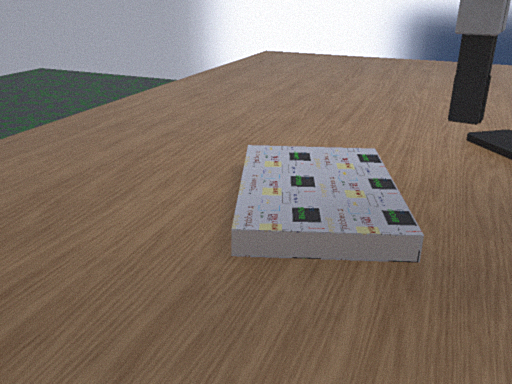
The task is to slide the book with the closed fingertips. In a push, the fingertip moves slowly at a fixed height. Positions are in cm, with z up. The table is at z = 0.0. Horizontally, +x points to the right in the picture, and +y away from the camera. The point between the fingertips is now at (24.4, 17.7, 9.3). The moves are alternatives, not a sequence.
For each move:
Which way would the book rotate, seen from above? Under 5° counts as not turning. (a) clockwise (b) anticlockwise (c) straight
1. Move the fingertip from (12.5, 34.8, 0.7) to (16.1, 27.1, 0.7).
a
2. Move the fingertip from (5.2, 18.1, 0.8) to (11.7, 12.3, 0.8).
b
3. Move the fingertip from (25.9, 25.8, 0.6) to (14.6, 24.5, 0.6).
b
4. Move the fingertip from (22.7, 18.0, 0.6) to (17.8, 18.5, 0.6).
a
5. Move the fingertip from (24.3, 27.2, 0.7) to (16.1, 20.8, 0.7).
a
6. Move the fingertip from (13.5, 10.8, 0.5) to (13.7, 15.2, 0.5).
c
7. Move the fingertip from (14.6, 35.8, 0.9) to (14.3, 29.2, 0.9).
c
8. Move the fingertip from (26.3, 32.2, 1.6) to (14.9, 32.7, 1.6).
b
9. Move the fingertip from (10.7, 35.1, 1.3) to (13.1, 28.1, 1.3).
c
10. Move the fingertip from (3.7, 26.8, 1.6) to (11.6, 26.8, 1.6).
a
